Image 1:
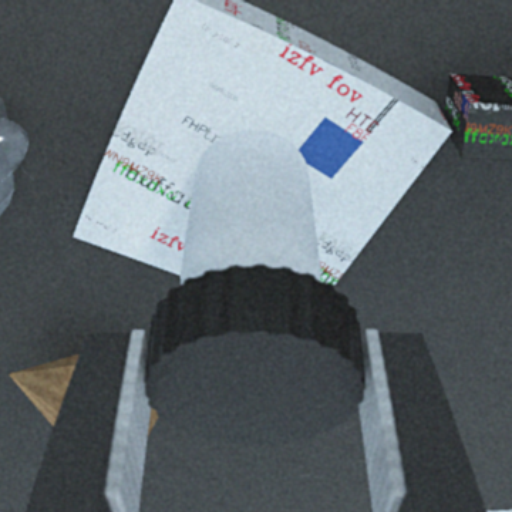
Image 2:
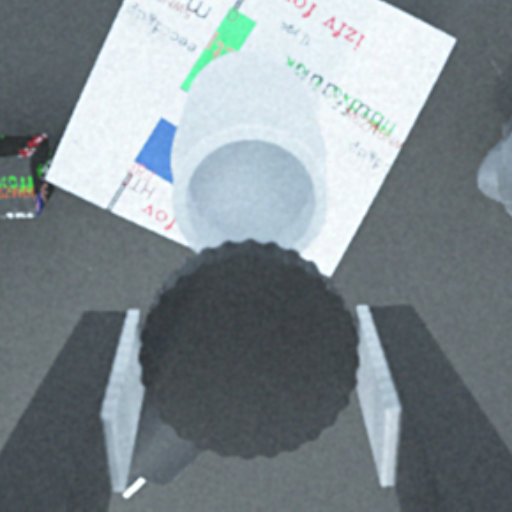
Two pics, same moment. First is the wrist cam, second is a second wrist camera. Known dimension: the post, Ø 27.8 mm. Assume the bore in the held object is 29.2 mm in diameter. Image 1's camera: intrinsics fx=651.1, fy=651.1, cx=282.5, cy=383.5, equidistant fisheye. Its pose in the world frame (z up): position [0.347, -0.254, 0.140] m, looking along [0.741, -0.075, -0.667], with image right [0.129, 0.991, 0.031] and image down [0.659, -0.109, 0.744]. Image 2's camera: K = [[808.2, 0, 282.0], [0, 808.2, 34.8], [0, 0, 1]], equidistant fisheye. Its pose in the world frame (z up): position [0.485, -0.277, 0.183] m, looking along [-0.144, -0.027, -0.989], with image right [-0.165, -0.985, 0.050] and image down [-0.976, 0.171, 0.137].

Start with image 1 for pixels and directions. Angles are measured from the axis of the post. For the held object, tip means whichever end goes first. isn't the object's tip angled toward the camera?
yes
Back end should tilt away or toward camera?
toward
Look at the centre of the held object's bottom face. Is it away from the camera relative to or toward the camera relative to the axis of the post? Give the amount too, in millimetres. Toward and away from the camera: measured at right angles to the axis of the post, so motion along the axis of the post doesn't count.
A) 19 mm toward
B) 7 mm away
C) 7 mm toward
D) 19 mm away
A
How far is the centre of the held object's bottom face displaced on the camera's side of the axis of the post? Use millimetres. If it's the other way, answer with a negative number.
19
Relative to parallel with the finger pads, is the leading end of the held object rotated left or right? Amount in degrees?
0.6° right
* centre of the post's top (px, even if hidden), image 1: [250, 354]
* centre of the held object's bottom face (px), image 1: [255, 333]
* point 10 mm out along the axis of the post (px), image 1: [250, 392]
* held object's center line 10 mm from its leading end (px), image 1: [254, 386]
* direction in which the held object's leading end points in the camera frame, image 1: [-0.01, -0.85, 0.52]
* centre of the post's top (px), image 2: [250, 201]
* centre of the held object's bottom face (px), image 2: [248, 337]
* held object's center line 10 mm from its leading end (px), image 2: [249, 357]
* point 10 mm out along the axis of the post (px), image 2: [251, 222]
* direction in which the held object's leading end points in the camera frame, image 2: [-0.06, 0.04, 1.00]
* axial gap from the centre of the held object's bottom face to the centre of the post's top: 14 mm
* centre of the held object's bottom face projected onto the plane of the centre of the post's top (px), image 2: [247, 299]
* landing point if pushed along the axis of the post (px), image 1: [255, 279]
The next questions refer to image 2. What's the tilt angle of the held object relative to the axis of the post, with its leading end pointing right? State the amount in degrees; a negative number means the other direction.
-0.7
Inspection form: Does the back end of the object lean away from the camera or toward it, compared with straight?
The back end leans 10.4° toward the camera.
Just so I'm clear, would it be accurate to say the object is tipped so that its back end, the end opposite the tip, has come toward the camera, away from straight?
Yes
